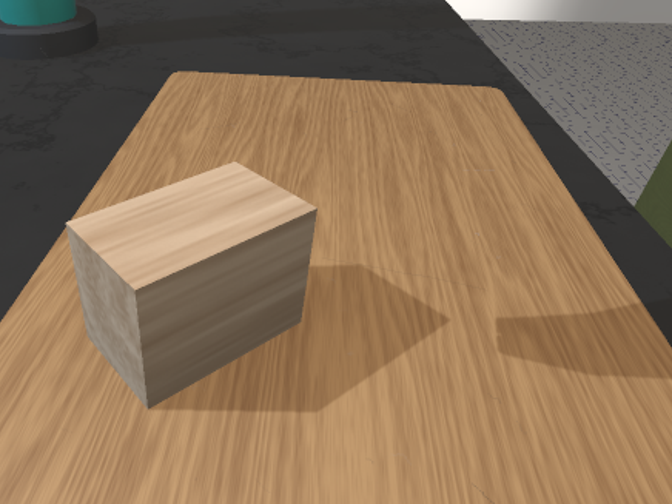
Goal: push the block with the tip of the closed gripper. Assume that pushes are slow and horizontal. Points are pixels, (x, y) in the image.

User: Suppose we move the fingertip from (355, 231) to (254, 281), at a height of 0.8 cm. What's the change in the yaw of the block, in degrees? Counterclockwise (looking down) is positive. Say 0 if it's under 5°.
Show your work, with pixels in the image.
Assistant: In the image, it goes mostly left.
The center of mass is at (194, 277). Projected to the push's height, it's at (195, 311).
The push's line passes through the center of mass.
Pushing left, through the center of mass, slides it with almost no turn.
Answer: 0
